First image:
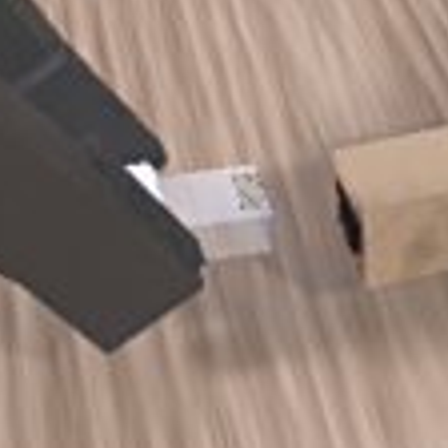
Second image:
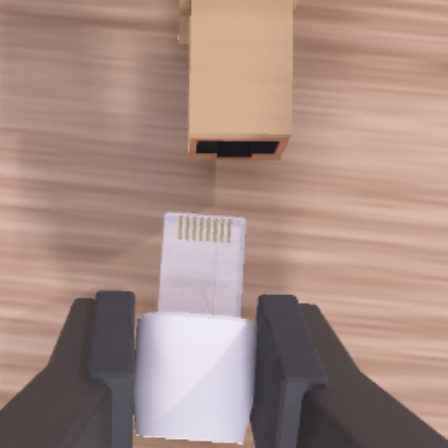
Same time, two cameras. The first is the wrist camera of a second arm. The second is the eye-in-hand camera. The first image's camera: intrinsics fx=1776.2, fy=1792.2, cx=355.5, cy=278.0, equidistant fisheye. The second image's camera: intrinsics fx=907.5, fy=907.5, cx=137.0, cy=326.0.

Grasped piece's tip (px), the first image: (263, 207)
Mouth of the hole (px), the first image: (349, 219)
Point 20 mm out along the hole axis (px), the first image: (213, 249)
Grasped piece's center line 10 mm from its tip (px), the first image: (194, 217)
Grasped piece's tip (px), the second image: (203, 219)
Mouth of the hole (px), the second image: (236, 147)
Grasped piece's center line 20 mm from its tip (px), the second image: (194, 354)
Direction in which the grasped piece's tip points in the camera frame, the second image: [0.07, -0.99, 0.13]
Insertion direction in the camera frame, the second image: [0.02, -1.00, 0.08]
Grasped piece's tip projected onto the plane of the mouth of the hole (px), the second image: (204, 144)
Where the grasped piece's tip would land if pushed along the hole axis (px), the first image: (339, 190)

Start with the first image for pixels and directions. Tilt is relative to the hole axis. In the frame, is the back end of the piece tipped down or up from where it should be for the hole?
up

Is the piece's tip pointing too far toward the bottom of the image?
Yes

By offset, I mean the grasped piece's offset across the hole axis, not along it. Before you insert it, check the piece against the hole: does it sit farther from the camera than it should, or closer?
Farther

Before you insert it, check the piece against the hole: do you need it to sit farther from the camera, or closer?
Closer

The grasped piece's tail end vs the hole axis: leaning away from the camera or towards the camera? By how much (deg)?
1° away

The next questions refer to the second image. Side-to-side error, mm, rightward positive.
-4.7 mm
